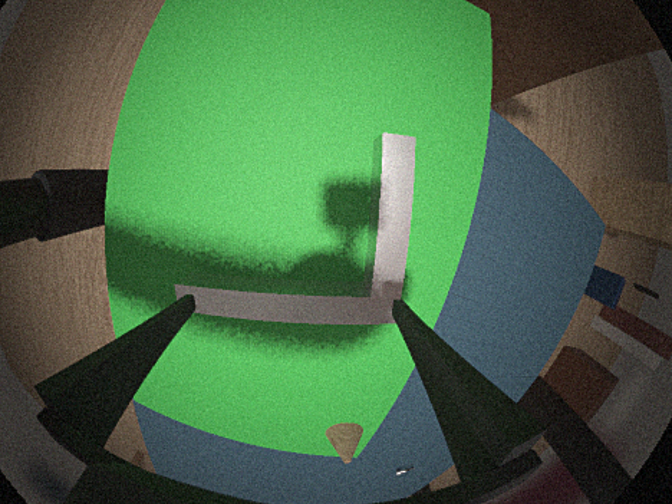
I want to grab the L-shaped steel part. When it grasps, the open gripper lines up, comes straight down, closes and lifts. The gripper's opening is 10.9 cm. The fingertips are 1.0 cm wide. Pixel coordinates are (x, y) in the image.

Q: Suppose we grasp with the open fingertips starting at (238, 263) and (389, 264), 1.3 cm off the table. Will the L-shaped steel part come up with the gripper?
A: No
